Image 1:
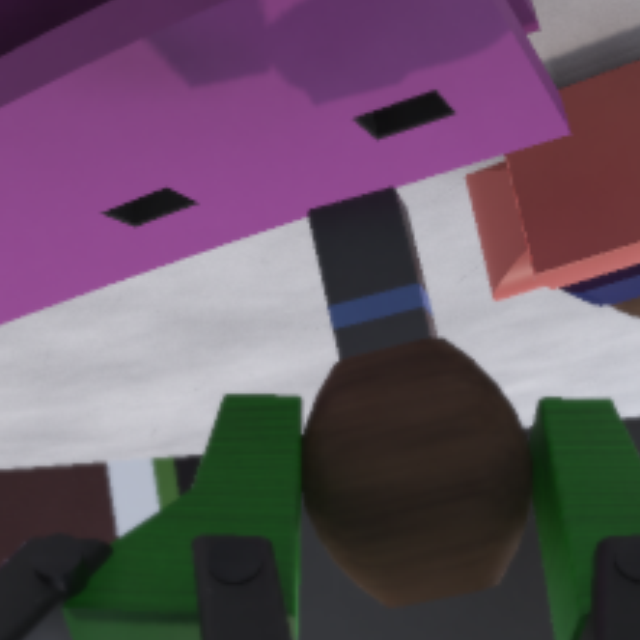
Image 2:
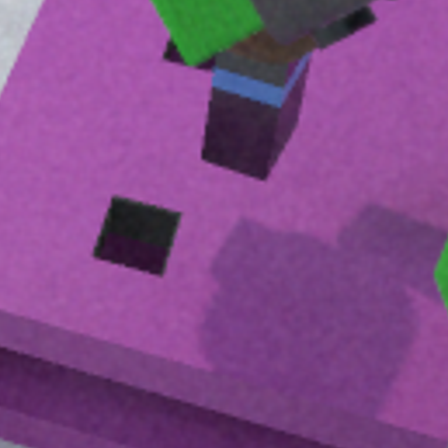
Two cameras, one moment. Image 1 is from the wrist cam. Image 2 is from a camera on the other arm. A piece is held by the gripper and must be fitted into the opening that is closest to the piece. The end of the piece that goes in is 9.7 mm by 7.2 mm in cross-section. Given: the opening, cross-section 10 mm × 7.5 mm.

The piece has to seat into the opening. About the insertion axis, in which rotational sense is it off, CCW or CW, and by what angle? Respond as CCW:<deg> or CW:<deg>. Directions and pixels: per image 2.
CW:10.1

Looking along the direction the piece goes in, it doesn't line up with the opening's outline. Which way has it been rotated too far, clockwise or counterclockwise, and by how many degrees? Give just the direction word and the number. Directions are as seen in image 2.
clockwise 10.1
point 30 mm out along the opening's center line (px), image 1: (458, 358)

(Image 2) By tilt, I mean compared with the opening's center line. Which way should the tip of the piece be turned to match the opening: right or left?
Left

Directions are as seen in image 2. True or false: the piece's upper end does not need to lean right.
false
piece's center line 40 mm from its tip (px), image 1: (439, 572)
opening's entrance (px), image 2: (137, 234)
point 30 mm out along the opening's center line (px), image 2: (182, 29)
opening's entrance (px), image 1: (405, 115)
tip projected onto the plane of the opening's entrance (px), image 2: (226, 226)
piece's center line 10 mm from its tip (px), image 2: (261, 74)
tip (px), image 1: (357, 206)
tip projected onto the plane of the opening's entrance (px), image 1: (336, 102)

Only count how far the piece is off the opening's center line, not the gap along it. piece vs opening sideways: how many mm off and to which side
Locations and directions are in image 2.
9.3 mm, right

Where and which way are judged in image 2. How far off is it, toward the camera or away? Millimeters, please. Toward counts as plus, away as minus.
-4.7 mm

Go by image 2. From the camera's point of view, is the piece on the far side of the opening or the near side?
The far side
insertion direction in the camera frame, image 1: [-0.17, -0.97, 0.18]
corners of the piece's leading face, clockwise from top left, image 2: (233, 110), (294, 129), (264, 181), (202, 160)
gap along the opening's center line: 12.8 mm

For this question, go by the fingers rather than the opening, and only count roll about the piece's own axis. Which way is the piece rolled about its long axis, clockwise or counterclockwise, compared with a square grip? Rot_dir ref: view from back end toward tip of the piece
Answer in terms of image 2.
counterclockwise
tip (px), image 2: (248, 145)
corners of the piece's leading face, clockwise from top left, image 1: (308, 209), (392, 186), (403, 203), (324, 224)

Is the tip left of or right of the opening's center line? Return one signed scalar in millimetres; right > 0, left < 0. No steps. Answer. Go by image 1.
-7.5
